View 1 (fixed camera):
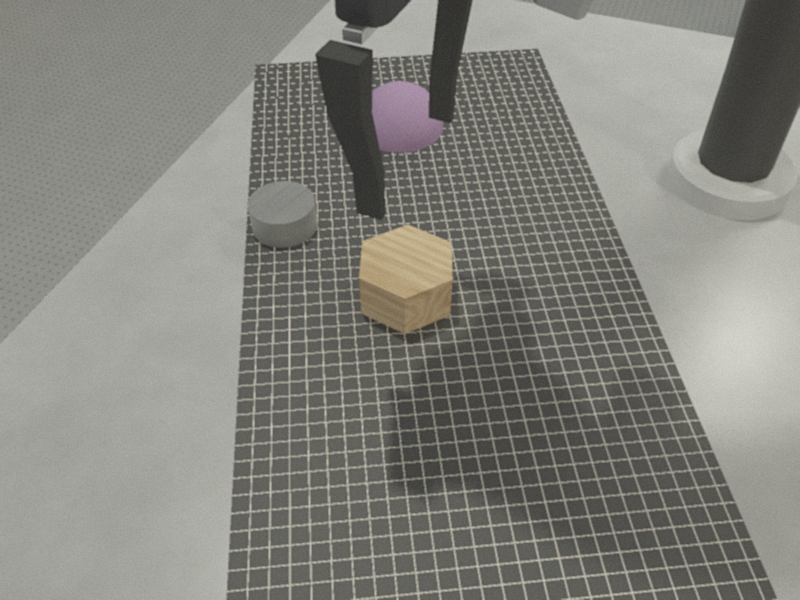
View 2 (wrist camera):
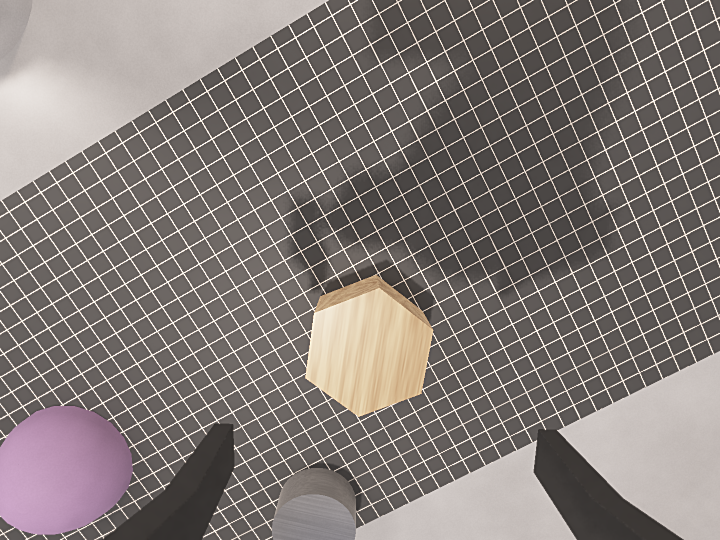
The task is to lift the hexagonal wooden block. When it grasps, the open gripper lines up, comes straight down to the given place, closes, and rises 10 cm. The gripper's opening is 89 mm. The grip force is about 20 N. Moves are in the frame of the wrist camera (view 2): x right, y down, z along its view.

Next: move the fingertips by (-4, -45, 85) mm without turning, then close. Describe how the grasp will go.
It slips out as the fingers close.

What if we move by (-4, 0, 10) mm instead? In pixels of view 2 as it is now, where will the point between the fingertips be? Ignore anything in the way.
(370, 435)

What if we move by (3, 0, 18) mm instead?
(390, 425)

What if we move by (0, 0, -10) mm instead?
(387, 464)

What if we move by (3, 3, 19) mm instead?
(391, 432)

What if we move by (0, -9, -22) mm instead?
(391, 451)

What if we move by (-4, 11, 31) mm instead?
(369, 440)

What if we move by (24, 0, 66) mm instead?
(428, 385)

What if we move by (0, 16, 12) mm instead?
(382, 481)
